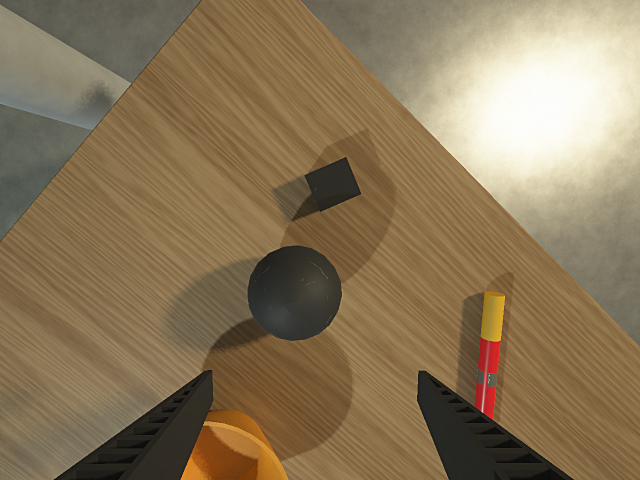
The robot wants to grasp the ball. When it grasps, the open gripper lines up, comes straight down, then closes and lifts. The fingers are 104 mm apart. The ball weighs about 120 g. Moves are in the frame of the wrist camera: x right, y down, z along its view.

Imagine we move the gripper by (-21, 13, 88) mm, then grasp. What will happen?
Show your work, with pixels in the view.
Open fingertips: (221, 352) and (357, 352)
Their height above the table: 48 mm
Way in: clear.
Between the pads: nothing. They close 1 mm to the side of it.
Answer: The fingers miss it, and close on air.

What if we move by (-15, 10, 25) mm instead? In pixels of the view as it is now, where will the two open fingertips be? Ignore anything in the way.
(201, 384) and (380, 384)

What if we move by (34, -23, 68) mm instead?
(291, 311) and (438, 311)

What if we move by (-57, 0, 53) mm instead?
(152, 351) and (309, 351)

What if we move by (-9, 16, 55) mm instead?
(224, 374) and (380, 374)

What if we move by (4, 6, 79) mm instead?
(251, 347) and (392, 347)

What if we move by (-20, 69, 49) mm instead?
(206, 459) and (366, 459)

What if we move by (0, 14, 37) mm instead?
(231, 382) and (400, 382)

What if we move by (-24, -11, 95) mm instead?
(220, 319) and (353, 319)
